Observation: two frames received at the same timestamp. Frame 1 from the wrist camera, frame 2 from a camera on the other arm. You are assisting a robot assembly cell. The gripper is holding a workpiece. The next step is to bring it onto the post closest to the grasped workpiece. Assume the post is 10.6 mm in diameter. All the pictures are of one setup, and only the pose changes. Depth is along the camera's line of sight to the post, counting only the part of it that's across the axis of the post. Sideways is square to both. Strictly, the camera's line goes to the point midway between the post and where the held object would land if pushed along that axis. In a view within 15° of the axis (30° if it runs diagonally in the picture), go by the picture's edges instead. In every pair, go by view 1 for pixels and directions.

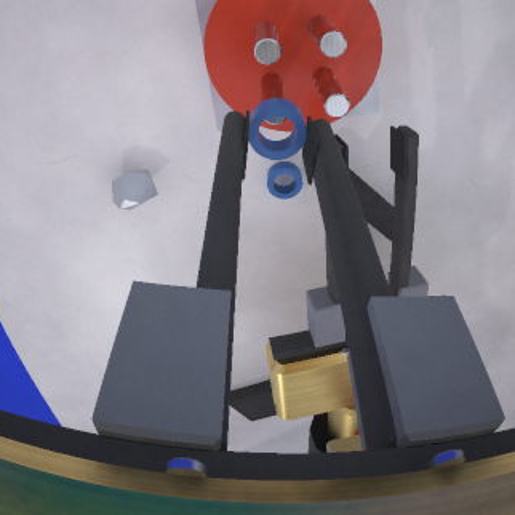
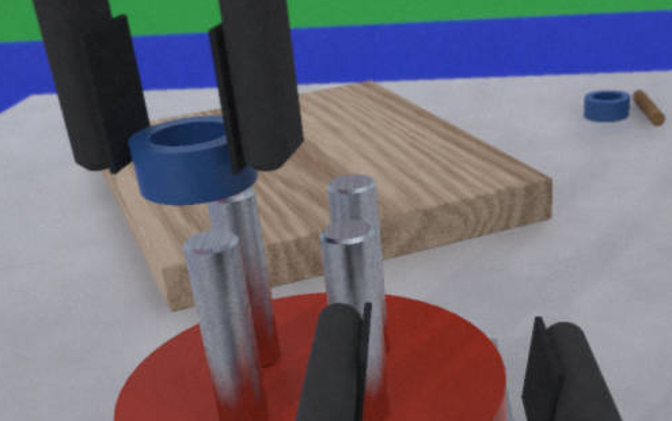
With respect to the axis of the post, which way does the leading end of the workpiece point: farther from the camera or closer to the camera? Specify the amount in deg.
0°

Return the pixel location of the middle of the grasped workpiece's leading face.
(276, 124)

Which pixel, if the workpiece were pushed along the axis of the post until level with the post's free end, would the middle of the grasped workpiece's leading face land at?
(275, 113)

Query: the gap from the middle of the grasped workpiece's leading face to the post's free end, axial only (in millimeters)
10.9

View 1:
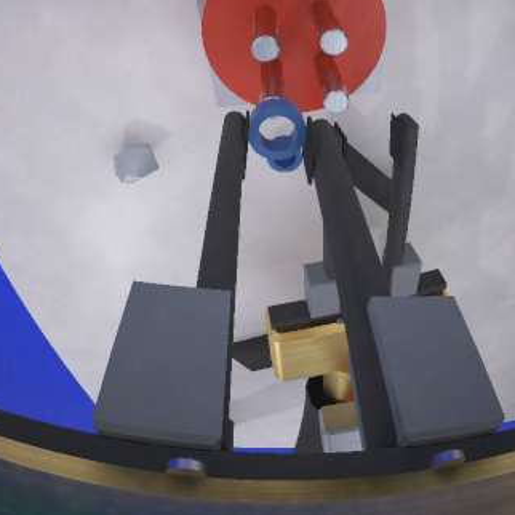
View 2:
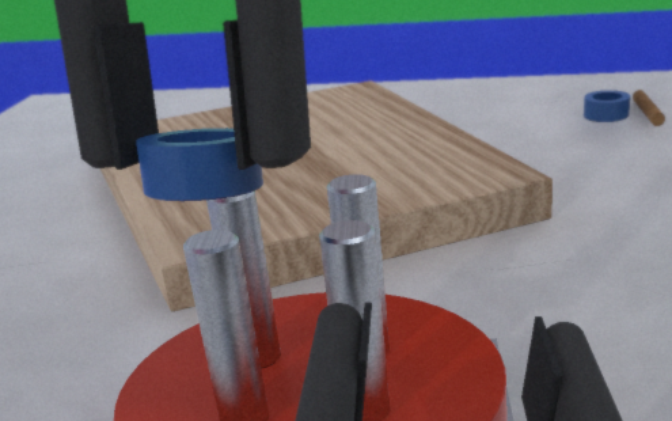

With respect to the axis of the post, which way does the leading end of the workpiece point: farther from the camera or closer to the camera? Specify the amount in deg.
9° farther

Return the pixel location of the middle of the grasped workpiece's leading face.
(276, 124)

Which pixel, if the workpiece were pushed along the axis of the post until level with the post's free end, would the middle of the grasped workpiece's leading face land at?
(275, 110)

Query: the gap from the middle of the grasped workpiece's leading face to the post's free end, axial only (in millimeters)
10.2

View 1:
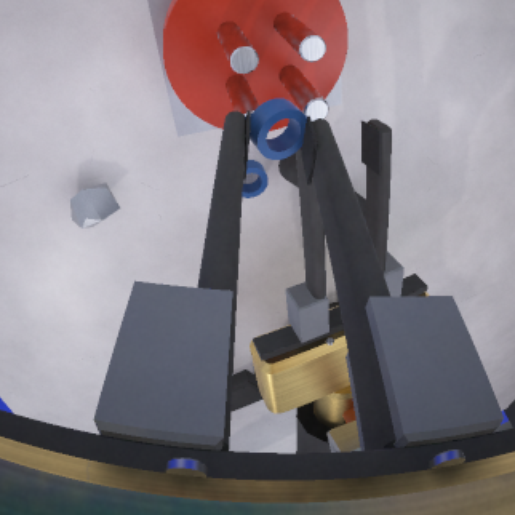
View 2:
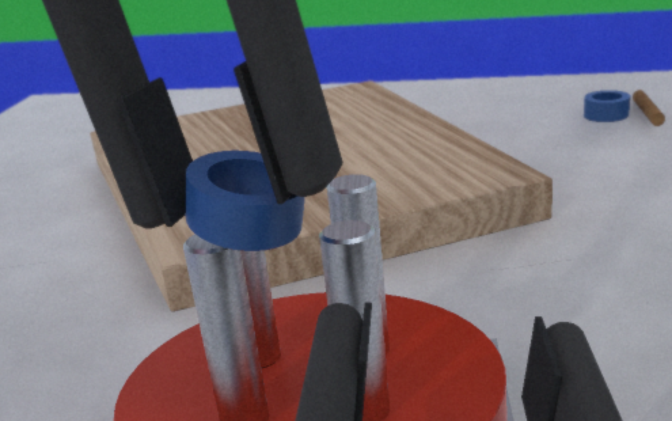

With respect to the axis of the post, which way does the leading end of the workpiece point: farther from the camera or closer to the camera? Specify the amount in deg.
9° closer

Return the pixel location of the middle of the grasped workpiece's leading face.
(272, 123)

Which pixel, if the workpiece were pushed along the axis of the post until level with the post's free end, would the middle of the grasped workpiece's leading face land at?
(270, 119)

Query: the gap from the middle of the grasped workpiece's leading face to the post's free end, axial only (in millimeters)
2.9

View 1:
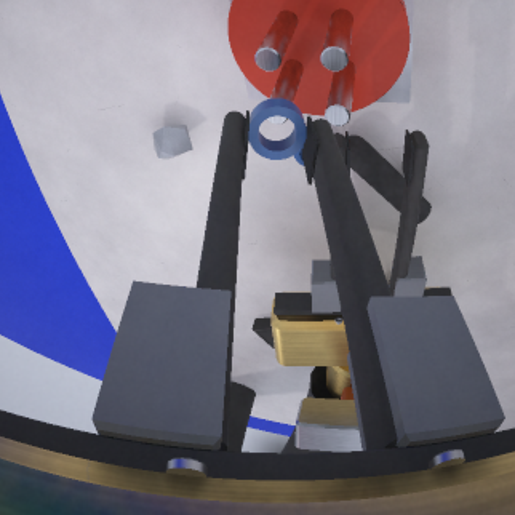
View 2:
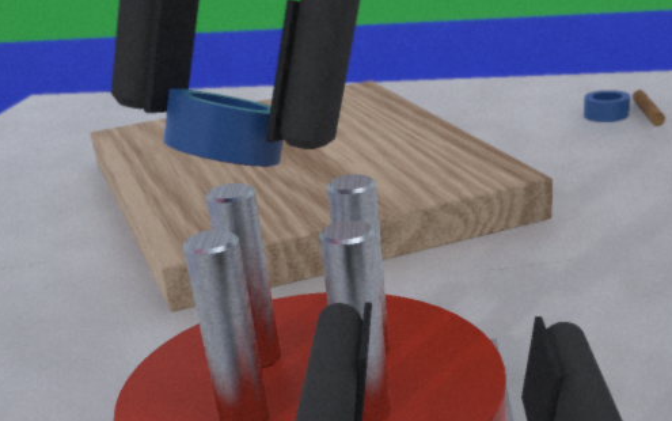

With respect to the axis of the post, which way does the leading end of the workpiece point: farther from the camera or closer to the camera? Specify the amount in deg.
17° farther

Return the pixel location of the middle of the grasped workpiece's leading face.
(276, 124)

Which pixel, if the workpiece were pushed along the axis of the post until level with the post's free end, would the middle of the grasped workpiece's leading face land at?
(283, 103)

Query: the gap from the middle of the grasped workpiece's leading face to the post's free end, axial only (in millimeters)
14.5

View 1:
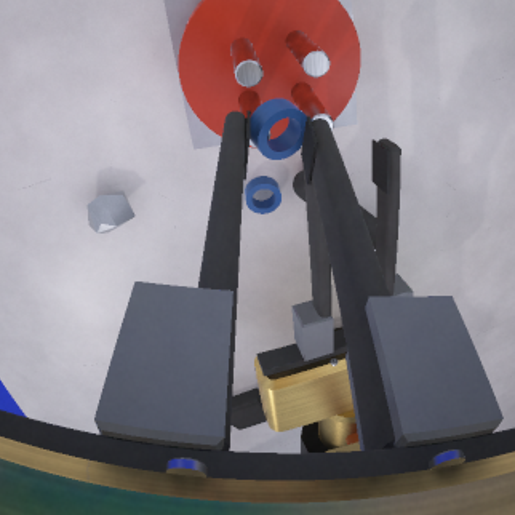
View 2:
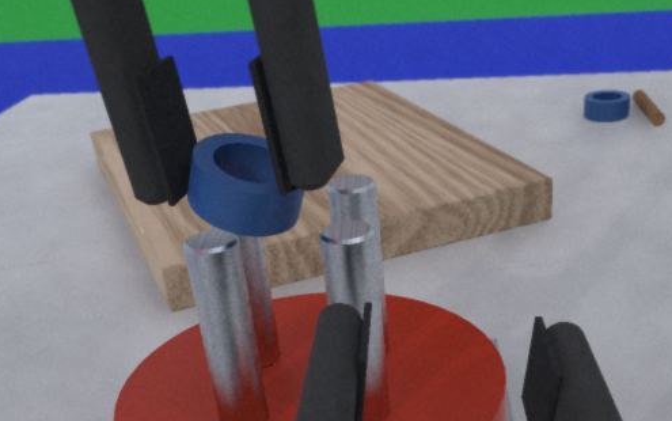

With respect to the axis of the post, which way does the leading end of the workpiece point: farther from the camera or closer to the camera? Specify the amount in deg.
12° closer

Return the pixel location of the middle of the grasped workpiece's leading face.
(272, 123)

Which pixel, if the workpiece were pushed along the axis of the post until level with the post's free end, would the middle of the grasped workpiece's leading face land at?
(271, 119)

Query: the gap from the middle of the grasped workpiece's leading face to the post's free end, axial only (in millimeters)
3.9
